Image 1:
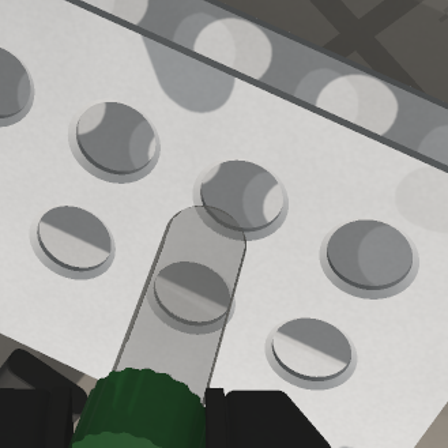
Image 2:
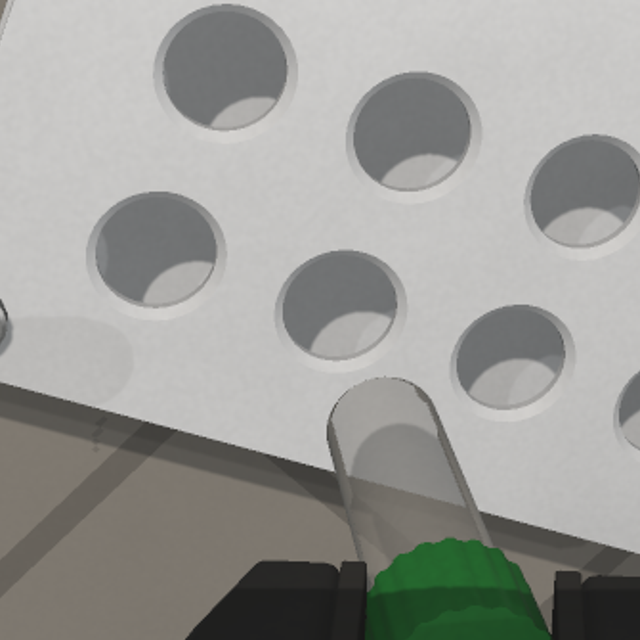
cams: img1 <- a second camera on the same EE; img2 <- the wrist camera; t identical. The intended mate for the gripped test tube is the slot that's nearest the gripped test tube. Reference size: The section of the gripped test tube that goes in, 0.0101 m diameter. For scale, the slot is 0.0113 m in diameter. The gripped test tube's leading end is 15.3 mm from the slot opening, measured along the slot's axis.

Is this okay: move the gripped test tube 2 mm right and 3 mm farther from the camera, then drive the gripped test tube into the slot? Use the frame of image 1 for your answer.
Not yet. Swing the gripped test tube's back end 2° closer to the camera, pivoting on its tip. Then make that move, and push it straight in.
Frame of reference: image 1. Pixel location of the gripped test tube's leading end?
(207, 236)
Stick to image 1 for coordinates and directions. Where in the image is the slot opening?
(240, 200)
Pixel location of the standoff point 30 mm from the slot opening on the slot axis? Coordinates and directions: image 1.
(192, 338)
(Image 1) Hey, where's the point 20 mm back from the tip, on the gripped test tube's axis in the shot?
(171, 344)
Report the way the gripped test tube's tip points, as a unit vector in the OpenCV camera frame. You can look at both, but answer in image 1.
[0.26, -0.50, 0.82]
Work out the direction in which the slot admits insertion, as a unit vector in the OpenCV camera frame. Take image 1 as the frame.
[0.28, -0.46, 0.84]
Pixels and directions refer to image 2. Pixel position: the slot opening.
(341, 312)
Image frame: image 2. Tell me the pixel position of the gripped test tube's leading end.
(381, 424)
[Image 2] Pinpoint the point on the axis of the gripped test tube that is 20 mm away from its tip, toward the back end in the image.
(419, 538)
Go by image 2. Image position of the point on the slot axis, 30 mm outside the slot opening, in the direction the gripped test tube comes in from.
(394, 469)
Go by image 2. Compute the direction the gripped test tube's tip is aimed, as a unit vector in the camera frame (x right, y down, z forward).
[-0.17, -0.31, 0.93]
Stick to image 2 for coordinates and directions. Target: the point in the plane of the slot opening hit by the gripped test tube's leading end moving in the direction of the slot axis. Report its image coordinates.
(355, 348)
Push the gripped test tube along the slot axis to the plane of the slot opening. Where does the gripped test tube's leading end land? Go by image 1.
(230, 173)
